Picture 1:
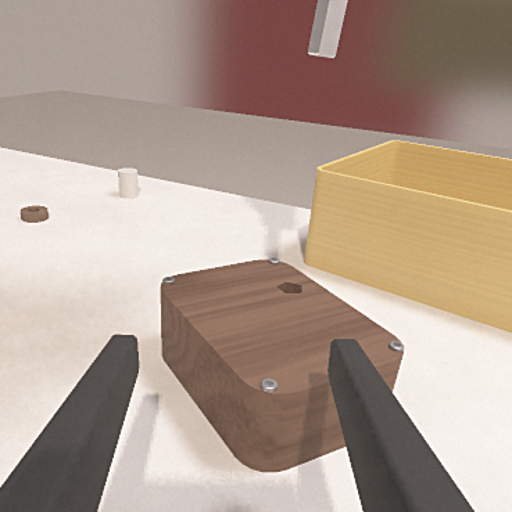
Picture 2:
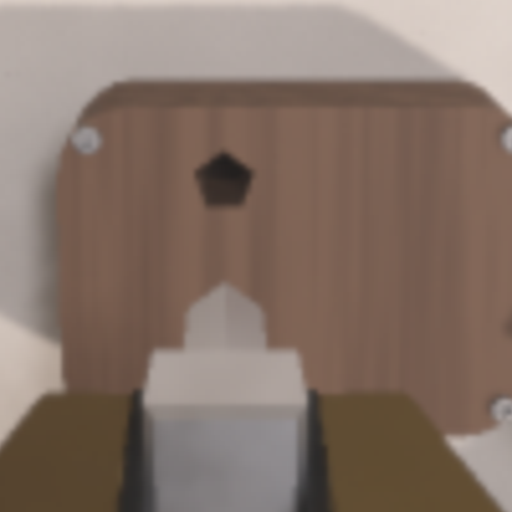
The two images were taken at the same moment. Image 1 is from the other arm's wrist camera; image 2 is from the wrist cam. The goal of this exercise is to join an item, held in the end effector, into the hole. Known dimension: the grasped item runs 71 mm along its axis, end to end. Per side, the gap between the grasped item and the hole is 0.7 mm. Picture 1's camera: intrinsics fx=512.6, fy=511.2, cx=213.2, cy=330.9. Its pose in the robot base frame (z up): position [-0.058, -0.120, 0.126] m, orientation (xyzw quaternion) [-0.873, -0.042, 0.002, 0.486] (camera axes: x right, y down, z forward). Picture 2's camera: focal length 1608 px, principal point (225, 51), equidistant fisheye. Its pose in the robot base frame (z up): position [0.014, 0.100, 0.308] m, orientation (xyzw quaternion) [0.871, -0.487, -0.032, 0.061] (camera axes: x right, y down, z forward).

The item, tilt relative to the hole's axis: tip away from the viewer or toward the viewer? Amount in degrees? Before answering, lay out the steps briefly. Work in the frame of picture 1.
If it were straight, the item would be seen about 87° from end-on
It's seen about 91° from end-on
Its tail end leans 91 - 87 = 4° away from the viewer, so its tip points toward the viewer
Answer: Toward, 4°
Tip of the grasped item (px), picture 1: (322, 56)
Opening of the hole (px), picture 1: (290, 288)
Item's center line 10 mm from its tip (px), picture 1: (329, 20)
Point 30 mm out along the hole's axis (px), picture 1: (299, 216)
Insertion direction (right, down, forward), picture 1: [-0.04, 0.85, 0.53]
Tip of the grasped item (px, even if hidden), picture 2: (225, 319)
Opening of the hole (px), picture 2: (223, 181)
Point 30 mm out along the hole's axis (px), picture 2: (224, 222)
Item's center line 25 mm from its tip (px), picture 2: (225, 362)
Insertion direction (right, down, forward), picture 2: [0.00, -0.14, 0.99]
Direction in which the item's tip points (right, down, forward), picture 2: [0.00, -0.03, 1.00]
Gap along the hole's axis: 82.7 mm
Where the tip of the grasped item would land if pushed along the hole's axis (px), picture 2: (223, 177)
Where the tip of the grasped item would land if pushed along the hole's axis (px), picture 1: (291, 287)
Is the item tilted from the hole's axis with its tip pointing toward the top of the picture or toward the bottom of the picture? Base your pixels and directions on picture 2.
Down
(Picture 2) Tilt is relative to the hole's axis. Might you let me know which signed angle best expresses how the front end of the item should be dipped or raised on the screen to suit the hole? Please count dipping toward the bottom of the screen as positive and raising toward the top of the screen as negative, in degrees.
-6°
